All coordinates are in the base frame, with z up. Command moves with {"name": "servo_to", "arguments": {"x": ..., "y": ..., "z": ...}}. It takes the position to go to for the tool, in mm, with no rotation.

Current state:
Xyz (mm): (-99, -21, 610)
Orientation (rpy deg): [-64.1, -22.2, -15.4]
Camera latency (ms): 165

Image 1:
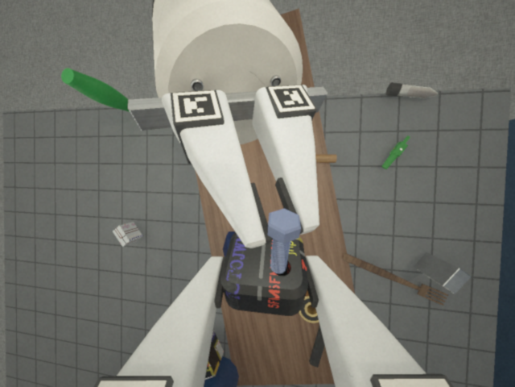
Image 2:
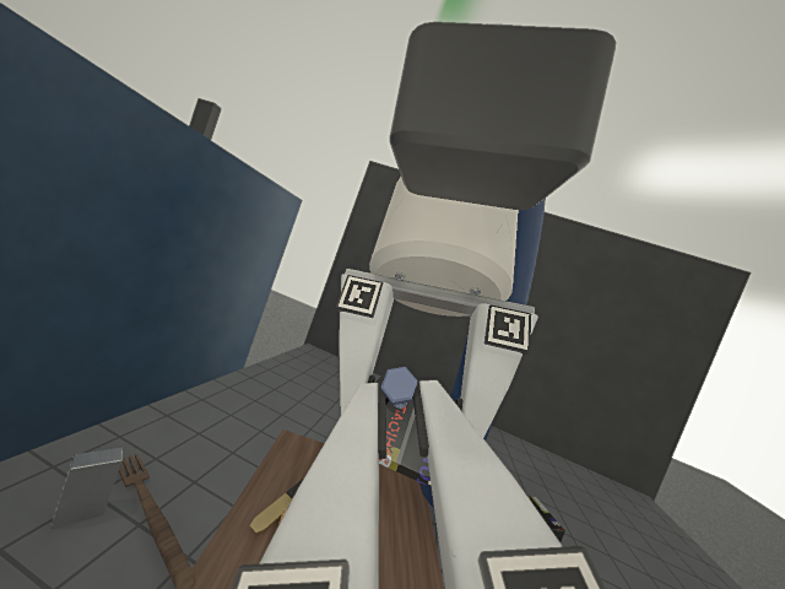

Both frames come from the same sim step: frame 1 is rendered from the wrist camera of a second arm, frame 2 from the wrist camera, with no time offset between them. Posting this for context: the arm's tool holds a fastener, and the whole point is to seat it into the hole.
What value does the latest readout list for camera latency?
165 ms
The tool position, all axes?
(-99, -21, 610)
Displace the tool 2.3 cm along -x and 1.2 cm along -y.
{"name": "servo_to", "arguments": {"x": -122, "y": -33, "z": 610}}
